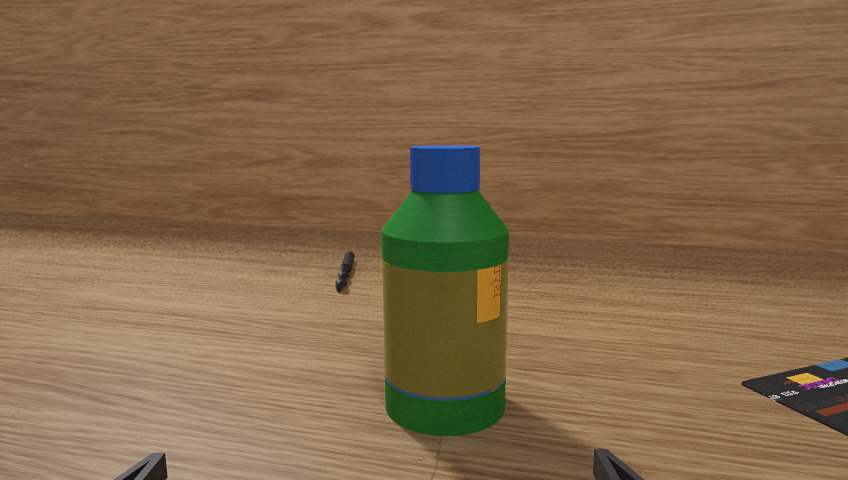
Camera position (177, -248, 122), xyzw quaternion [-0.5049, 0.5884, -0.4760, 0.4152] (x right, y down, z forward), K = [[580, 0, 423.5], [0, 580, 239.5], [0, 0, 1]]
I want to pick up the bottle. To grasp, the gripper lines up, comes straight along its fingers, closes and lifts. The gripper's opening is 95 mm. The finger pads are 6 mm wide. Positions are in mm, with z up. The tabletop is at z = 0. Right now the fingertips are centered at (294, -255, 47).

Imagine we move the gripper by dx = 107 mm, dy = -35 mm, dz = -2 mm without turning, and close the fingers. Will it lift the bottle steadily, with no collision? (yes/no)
yes

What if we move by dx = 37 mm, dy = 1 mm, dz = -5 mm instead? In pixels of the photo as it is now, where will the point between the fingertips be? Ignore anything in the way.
(367, 404)

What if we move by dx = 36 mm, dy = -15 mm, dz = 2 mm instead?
(423, 381)

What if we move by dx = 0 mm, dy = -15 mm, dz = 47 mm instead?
(448, 252)

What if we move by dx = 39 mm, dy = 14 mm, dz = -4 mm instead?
(322, 402)

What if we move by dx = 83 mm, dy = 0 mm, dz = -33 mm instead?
(366, 415)

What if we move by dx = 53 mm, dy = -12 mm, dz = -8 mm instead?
(405, 385)
